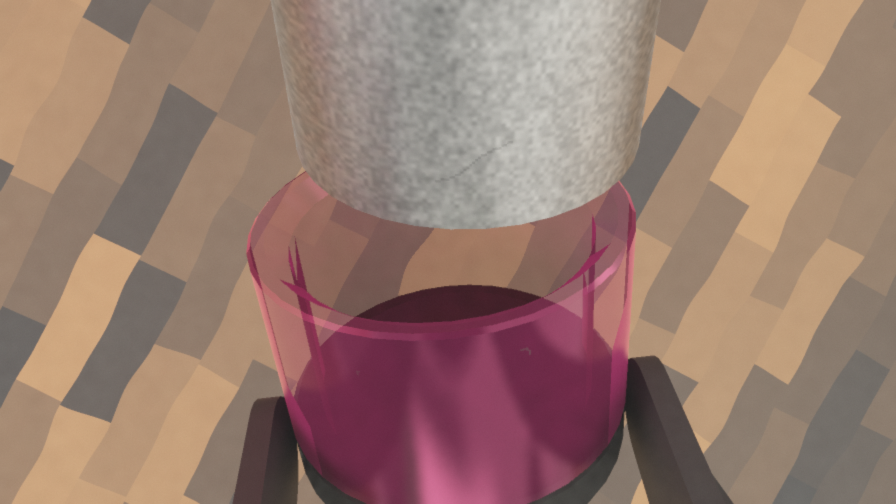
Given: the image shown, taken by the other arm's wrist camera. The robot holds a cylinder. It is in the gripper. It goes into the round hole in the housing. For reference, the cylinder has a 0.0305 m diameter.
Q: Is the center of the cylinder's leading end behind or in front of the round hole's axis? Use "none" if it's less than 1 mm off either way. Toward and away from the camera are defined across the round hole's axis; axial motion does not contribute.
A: in front

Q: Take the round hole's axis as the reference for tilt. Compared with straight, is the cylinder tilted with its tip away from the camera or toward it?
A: It's tilted with its tip away from the camera.
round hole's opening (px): x=439, y=211
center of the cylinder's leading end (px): x=466, y=125
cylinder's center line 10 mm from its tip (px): x=465, y=18
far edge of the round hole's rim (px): x=435, y=144
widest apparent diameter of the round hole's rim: 313 px
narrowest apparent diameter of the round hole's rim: 161 px
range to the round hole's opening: 7.8 cm
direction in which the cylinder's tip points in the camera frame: [0.03, 0.77, 0.64]
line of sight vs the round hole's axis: 59°
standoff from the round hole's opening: 10.0 mm
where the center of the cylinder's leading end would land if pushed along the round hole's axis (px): x=473, y=220
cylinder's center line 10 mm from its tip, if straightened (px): x=458, y=15
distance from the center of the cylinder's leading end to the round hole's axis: 4.0 mm
